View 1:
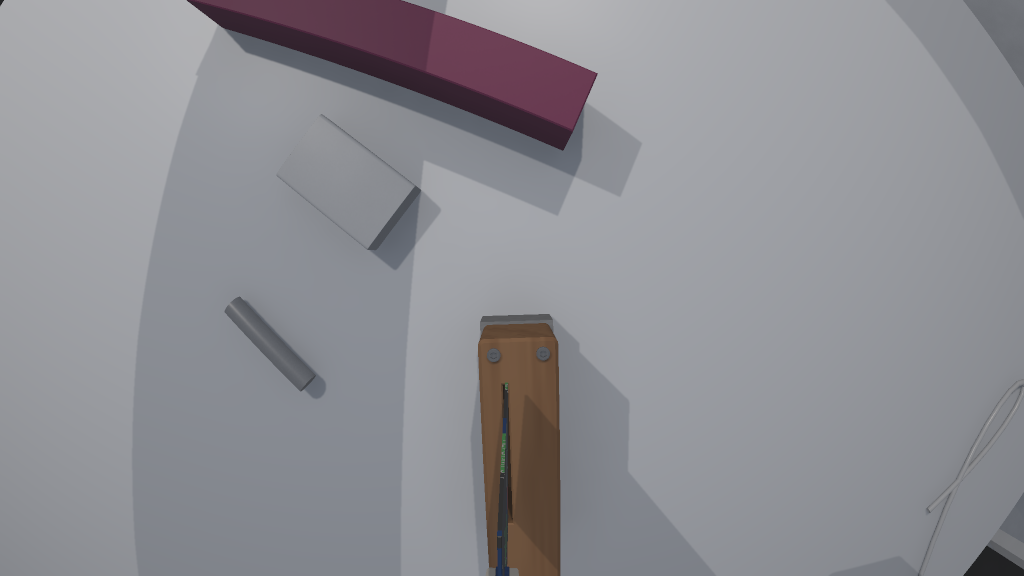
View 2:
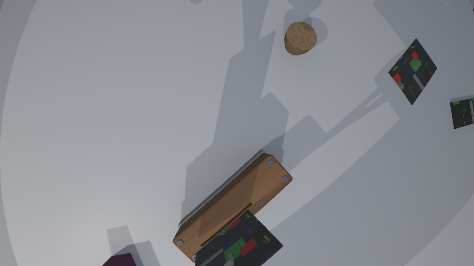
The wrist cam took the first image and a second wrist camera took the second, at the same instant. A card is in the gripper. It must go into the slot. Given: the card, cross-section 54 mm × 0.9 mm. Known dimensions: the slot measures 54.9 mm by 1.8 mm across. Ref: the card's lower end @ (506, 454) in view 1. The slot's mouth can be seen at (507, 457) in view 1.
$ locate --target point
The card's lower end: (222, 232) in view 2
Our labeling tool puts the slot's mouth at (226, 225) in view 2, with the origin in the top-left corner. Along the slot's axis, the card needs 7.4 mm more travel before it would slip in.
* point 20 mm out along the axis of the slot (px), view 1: (507, 479)
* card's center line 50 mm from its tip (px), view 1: (504, 538)
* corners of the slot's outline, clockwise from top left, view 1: (502, 386), (507, 386), (512, 522), (507, 522)
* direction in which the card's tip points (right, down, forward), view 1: [0.01, -0.17, 0.99]
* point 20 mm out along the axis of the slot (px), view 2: (226, 234)
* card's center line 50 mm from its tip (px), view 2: (229, 255)
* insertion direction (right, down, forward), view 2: [-0.05, 0.04, 1.00]
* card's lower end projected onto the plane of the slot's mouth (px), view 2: (222, 229)
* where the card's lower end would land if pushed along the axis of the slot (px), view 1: (506, 447)
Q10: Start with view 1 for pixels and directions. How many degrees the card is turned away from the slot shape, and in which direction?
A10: 2° clockwise
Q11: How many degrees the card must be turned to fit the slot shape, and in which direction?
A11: 2° counterclockwise
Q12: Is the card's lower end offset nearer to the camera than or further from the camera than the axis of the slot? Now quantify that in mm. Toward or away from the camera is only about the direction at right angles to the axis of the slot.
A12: nearer, 4 mm
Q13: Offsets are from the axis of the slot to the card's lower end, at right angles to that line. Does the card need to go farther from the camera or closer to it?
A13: Farther from the camera, by 4 mm.
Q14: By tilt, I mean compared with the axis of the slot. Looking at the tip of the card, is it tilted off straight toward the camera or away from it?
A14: Toward
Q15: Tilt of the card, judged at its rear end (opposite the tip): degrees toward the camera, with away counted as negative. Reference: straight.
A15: -6°
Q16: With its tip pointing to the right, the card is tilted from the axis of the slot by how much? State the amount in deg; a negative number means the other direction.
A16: 0
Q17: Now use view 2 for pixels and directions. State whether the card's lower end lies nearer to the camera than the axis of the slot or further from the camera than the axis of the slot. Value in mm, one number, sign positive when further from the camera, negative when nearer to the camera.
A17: 3
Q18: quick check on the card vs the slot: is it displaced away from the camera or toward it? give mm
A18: away from the camera, 3 mm
